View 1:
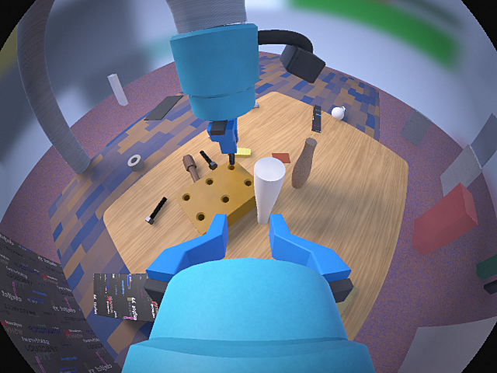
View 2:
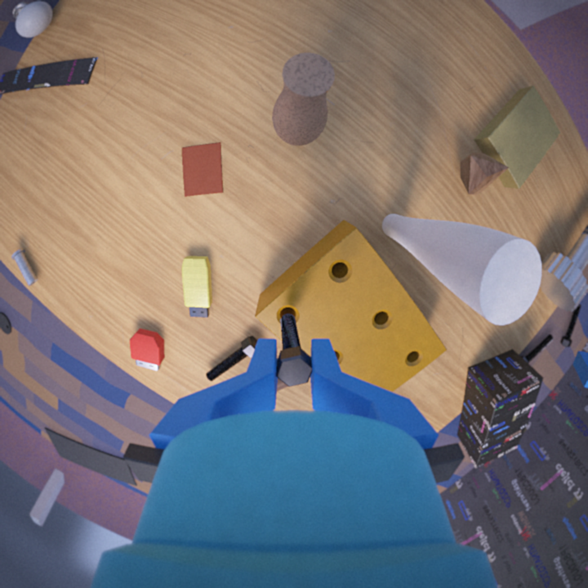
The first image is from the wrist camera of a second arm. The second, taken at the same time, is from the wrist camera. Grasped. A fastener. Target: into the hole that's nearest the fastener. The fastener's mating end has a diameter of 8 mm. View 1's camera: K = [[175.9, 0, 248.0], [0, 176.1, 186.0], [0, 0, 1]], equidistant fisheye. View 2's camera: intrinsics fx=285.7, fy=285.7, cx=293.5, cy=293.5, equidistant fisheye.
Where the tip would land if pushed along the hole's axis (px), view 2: [287, 313]
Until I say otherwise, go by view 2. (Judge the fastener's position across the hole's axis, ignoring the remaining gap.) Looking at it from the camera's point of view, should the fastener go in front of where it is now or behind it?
behind
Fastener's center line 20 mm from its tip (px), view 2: [290, 338]
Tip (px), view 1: [232, 163]
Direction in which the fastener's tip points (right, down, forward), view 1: [-0.05, 0.53, 0.85]
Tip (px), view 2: [288, 320]
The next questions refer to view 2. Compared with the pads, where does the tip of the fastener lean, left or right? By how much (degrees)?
Left, 4 degrees
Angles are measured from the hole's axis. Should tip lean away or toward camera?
toward
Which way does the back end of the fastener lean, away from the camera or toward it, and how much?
Toward the camera, 4 degrees.
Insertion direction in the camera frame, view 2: [-0.03, -0.37, 0.93]
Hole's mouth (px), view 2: [287, 315]
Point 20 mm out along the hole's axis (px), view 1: [230, 157]
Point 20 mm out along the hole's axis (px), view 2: [288, 334]
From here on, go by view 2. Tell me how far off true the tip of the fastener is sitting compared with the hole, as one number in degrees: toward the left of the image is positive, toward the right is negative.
2°
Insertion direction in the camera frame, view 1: [0.01, 0.56, 0.83]
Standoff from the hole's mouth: 7.9 mm
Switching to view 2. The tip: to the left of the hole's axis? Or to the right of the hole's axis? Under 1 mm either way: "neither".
neither
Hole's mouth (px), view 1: [231, 166]
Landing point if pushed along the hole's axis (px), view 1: [232, 166]
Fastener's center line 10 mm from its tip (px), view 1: [231, 158]
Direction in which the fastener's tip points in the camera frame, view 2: [-0.07, -0.31, 0.95]
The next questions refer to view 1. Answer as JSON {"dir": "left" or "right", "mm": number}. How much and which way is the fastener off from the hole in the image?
{"dir": "right", "mm": 1.1}
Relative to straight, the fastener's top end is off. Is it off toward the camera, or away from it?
toward
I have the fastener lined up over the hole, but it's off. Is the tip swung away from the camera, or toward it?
Away from the camera.
